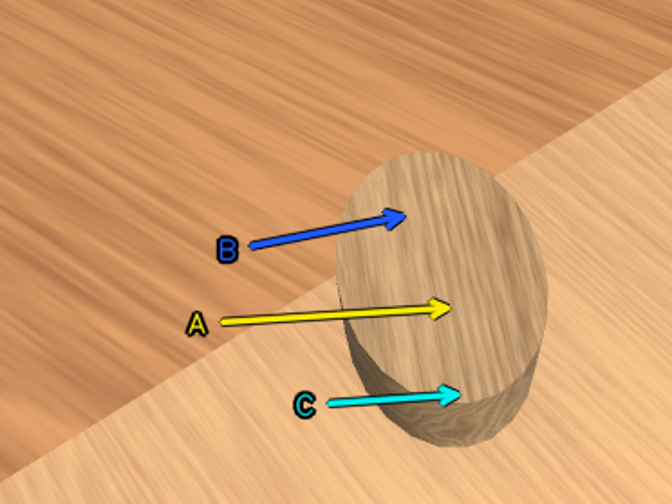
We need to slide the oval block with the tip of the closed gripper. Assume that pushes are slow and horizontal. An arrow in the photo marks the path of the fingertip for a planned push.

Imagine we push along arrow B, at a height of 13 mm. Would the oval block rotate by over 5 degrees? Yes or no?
Yes

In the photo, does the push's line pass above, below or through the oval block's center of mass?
Above it

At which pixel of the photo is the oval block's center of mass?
[439, 292]

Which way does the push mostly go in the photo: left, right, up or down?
right

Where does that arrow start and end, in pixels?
From [252, 245] to [401, 216]
